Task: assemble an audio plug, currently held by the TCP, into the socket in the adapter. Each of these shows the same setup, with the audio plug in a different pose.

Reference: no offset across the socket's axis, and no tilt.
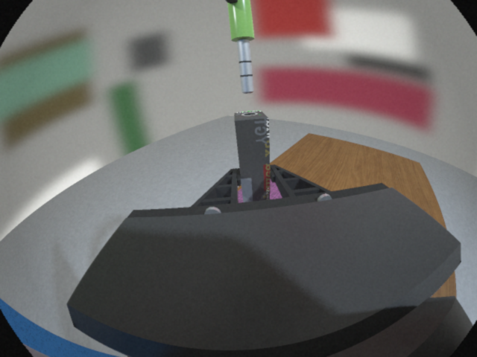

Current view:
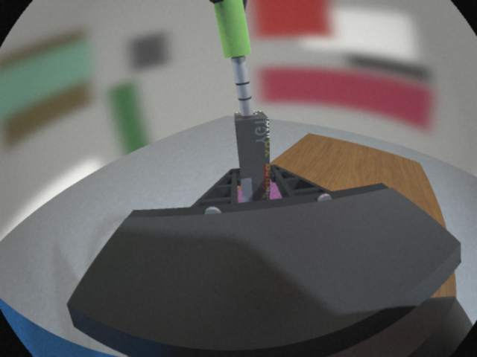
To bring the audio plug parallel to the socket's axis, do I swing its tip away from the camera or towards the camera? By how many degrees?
Towards, 13.6°
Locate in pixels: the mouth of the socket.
(249, 114)
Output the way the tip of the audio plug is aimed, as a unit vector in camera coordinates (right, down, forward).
[0.15, 0.70, 0.70]

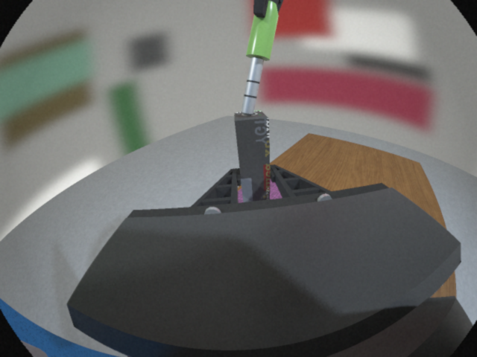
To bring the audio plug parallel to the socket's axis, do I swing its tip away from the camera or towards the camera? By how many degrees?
Away, 3.1°
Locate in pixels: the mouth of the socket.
(249, 114)
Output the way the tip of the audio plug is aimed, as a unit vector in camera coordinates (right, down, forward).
[-0.17, 0.86, 0.48]

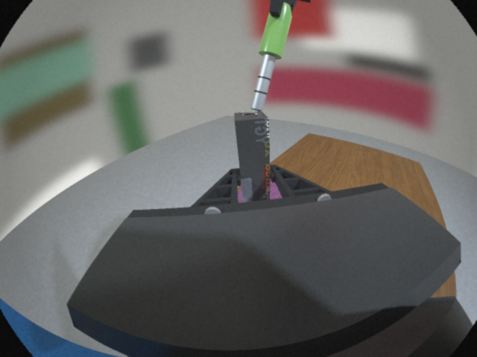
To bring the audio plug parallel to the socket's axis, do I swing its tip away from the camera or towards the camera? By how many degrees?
Away, 6.7°
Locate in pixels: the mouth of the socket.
(249, 114)
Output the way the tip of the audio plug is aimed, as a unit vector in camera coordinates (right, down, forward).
[-0.22, 0.88, 0.43]

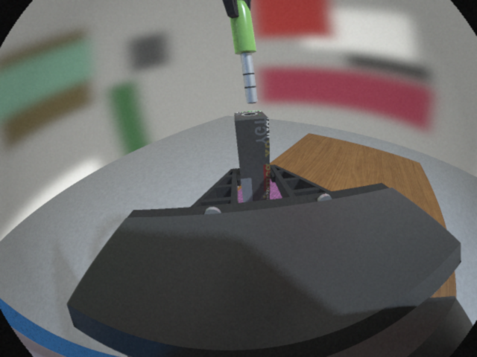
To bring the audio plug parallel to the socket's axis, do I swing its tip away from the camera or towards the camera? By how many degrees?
Away, 0.7°
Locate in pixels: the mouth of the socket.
(249, 114)
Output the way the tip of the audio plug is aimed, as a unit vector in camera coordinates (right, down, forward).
[0.13, 0.85, 0.51]
